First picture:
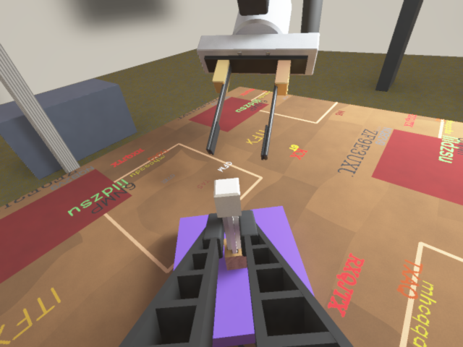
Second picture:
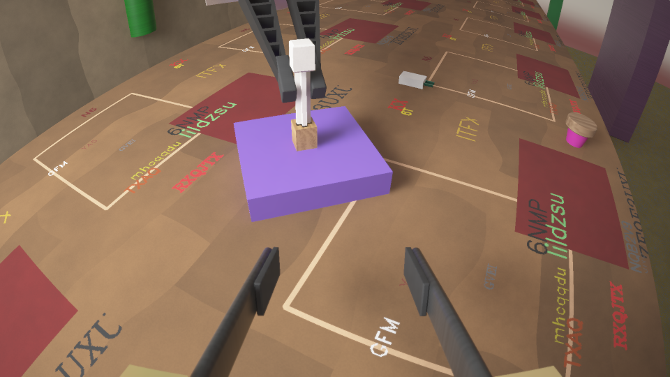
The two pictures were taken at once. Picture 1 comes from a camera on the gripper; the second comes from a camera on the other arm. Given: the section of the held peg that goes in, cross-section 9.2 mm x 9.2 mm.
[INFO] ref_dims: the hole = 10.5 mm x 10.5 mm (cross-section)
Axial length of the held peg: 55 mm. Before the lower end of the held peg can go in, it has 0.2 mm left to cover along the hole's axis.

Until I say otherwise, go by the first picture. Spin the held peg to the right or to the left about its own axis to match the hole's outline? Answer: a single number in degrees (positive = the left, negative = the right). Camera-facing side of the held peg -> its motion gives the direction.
-2

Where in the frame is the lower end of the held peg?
[234, 247]

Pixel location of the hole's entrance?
[234, 246]

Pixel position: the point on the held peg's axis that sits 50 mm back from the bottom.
[227, 193]

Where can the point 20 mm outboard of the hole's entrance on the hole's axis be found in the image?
[232, 227]

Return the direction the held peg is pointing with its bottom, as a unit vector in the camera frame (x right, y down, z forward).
[0.09, 0.78, 0.62]

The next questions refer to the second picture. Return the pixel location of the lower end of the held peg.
[303, 122]

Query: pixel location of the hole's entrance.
[303, 123]

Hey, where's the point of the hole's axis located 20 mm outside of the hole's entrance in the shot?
[303, 95]

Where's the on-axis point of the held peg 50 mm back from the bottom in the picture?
[301, 49]

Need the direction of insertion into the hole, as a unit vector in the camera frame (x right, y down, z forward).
[-0.02, 0.76, 0.65]

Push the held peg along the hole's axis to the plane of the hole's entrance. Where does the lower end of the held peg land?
[303, 122]

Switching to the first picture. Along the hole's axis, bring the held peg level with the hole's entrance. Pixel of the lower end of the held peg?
[234, 247]

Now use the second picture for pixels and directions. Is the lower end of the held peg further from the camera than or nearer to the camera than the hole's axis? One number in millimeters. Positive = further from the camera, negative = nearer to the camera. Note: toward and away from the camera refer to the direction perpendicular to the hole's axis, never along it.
0.8
